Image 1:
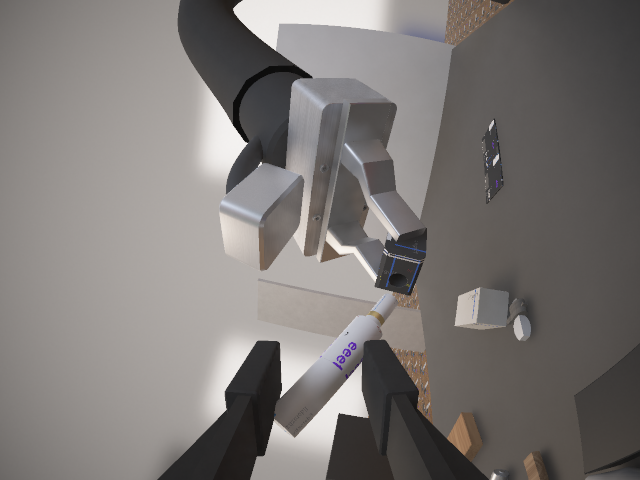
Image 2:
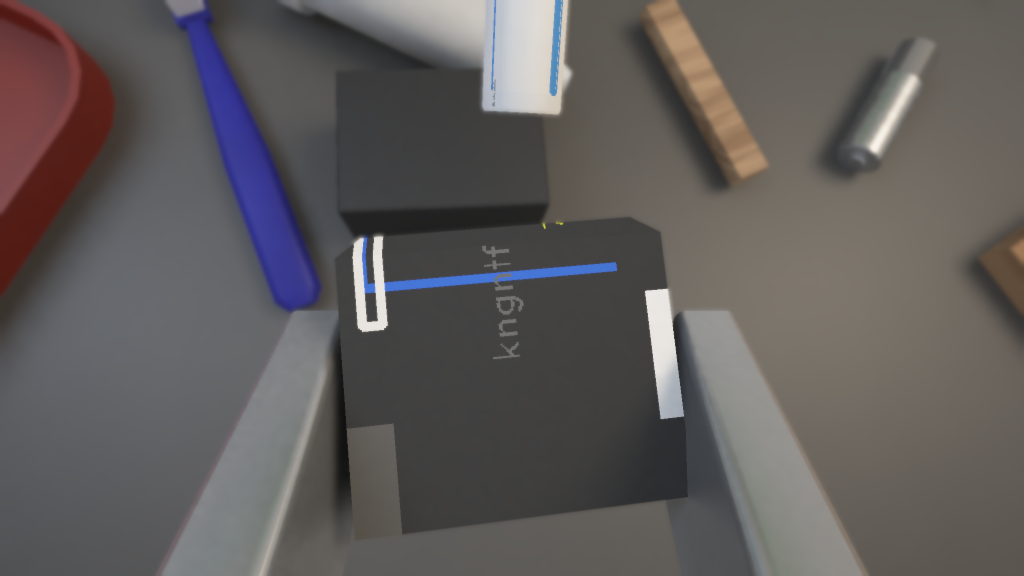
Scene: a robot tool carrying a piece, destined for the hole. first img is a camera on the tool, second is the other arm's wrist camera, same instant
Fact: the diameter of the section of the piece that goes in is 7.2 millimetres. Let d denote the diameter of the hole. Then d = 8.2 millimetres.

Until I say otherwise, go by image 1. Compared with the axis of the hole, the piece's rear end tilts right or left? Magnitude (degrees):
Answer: 23° left
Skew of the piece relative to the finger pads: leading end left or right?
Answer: right
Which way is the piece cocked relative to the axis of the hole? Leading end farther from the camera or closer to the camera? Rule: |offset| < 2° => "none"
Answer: closer
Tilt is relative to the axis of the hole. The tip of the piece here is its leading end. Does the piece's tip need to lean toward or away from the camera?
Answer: It needs to lean away from the camera.
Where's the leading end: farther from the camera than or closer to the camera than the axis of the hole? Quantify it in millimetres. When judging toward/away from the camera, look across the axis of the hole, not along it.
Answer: 0.3 mm farther
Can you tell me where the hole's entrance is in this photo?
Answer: (398, 280)
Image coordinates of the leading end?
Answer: (390, 299)
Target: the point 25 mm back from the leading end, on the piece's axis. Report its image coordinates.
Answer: (355, 343)
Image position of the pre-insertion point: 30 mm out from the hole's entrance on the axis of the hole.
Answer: (387, 335)
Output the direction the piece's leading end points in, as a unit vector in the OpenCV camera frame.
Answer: [0.64, -0.54, 0.55]
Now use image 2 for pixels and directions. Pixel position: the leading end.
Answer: (521, 112)
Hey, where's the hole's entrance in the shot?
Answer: (526, 241)
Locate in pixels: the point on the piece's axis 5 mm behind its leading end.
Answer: (524, 54)
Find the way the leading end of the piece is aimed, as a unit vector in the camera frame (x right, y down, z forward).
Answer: [-0.05, 0.96, 0.27]
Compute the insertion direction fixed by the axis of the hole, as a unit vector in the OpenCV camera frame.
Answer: [0.10, 0.99, -0.10]
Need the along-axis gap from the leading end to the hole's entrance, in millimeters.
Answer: 11.7
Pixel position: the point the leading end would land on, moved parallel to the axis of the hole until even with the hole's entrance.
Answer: (534, 237)
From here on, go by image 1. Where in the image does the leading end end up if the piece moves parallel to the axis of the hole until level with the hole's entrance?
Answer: (394, 280)
